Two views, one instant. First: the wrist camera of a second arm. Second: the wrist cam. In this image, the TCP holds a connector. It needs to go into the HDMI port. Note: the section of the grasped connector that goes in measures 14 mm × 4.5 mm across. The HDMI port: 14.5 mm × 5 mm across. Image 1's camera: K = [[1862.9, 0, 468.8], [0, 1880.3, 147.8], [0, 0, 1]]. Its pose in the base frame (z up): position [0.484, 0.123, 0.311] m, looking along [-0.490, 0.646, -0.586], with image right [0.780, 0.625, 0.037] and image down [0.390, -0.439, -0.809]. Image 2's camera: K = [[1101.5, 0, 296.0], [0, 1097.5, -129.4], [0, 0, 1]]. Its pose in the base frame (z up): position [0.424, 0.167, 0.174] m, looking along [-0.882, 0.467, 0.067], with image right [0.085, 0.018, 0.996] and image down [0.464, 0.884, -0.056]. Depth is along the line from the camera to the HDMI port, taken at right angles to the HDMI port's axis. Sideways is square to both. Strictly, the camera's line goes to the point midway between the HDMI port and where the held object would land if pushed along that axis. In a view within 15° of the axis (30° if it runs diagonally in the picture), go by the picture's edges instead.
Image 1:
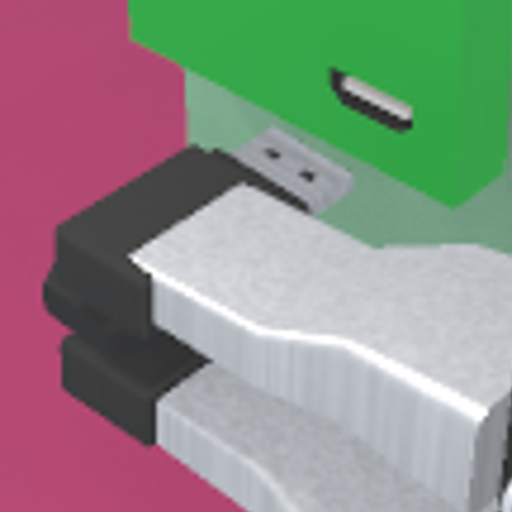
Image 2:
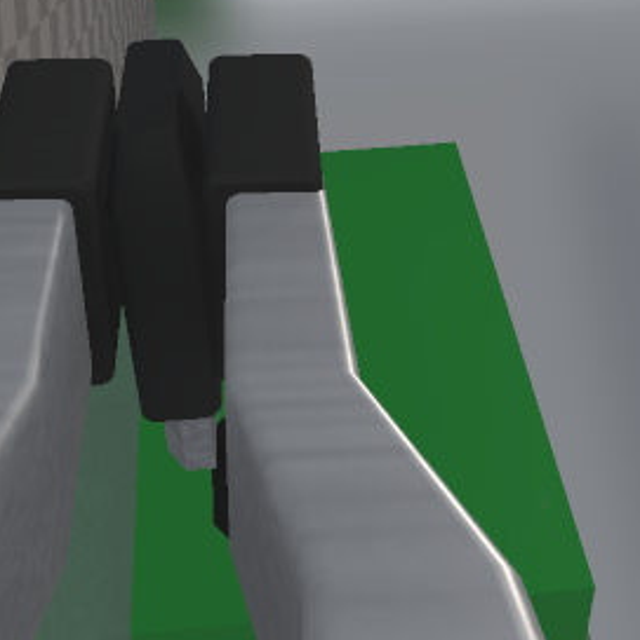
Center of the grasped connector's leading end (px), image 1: [313, 162]
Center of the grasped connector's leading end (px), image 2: [194, 405]
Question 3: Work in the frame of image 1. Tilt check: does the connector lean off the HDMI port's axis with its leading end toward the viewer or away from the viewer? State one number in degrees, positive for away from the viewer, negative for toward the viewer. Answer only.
-2
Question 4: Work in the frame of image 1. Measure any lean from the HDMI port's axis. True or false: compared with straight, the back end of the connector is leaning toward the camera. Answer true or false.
false
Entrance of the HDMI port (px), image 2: [236, 473]
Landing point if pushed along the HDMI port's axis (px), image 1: [370, 125]
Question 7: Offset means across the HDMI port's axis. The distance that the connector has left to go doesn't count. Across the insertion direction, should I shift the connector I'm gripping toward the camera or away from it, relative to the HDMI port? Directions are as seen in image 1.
I should shift it toward the camera.
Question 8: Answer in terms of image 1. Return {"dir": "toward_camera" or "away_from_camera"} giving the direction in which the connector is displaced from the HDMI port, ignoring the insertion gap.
{"dir": "away_from_camera"}
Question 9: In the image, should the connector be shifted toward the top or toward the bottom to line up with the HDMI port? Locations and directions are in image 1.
Toward the top
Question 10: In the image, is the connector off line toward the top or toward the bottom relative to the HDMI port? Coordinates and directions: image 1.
Toward the bottom
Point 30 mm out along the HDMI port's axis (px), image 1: [207, 208]
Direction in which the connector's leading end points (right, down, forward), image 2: [0.05, 0.89, 0.45]
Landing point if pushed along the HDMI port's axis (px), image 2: [201, 475]
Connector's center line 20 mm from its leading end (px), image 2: [174, 255]
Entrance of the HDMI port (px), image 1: [370, 102]
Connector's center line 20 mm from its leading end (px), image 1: [199, 238]
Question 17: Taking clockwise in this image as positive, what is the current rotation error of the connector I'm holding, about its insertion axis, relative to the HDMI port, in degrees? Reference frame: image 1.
+2°
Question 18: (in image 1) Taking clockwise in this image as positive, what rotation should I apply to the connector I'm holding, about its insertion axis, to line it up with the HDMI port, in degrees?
-2°
